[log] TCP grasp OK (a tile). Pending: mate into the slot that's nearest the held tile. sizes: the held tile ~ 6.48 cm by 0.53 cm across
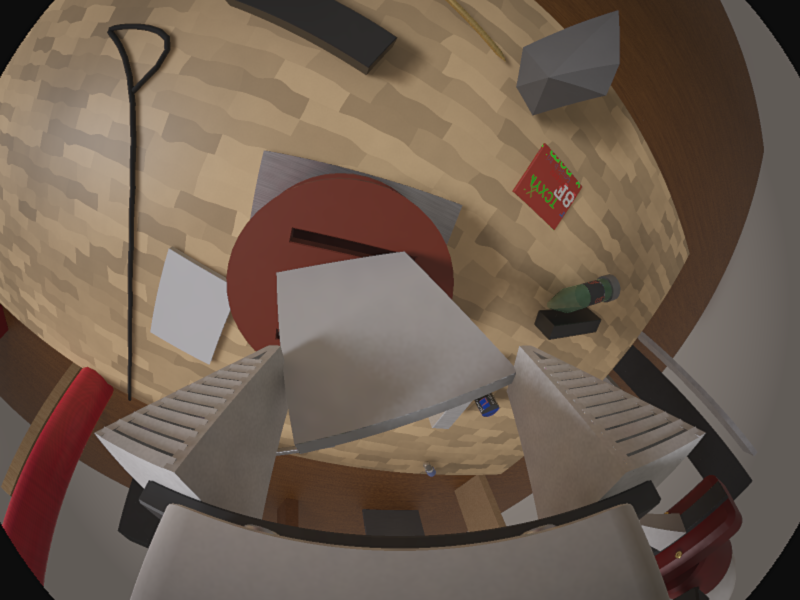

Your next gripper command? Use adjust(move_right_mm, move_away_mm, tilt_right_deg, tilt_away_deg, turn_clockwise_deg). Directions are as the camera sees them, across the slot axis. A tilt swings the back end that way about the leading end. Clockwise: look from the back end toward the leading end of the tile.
adjust(6.5, -4.8, -11, -4, 18)
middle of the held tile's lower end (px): (342, 265)
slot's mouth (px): (354, 249)
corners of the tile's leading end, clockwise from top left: (276, 272), (404, 251), (403, 260), (278, 282)
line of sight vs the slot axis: 19°
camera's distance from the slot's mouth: 14.8 cm
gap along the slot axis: 9.6 mm
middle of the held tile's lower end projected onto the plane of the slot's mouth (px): (342, 258)
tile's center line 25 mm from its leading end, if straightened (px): (343, 288)
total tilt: 12°
